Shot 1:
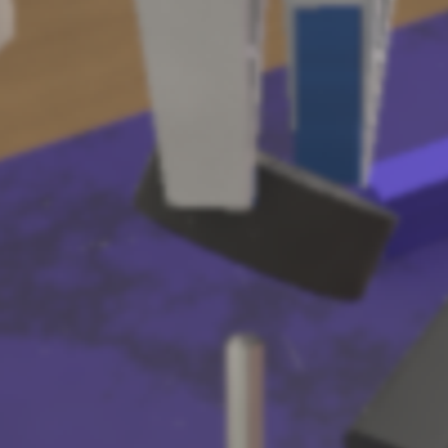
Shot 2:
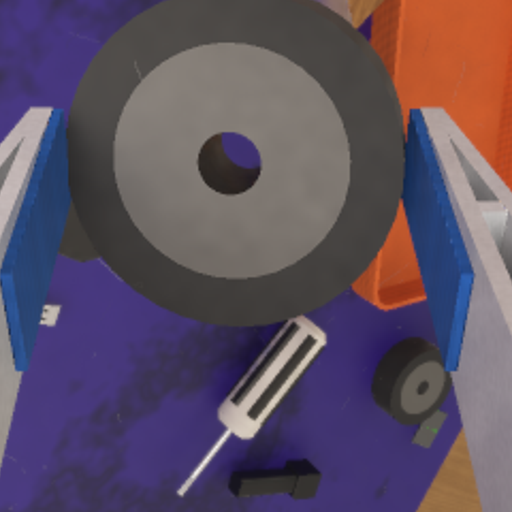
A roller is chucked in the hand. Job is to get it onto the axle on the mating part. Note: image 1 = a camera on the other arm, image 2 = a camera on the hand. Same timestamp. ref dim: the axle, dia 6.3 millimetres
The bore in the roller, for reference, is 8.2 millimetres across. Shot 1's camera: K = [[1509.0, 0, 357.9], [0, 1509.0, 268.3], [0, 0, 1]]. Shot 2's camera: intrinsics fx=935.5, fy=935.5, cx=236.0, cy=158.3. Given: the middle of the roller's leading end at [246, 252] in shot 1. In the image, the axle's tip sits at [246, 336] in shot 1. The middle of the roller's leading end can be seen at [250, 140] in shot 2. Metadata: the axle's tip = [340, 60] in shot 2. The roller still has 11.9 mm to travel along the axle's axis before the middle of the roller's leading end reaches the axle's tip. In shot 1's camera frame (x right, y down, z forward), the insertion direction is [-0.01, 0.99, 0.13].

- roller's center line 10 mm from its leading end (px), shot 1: [269, 200]
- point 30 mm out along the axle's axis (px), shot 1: [245, 153]
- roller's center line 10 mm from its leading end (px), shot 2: [237, 154]
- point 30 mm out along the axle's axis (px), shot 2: [363, 172]
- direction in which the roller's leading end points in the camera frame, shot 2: [0.18, -0.20, 0.96]
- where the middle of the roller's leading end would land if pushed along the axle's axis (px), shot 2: [249, 99]
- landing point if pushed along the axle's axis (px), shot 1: [246, 321]
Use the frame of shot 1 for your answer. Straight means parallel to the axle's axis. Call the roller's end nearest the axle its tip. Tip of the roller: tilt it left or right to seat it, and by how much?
Right by 23°
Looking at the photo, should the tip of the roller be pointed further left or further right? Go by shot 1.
It should be pointed further right.
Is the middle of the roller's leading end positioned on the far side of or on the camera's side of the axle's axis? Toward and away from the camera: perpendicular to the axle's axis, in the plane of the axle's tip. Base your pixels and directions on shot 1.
far side
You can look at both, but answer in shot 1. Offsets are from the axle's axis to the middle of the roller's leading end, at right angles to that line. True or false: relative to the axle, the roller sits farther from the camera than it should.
True
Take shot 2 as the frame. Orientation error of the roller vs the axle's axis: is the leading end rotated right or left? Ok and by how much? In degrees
7 deg right
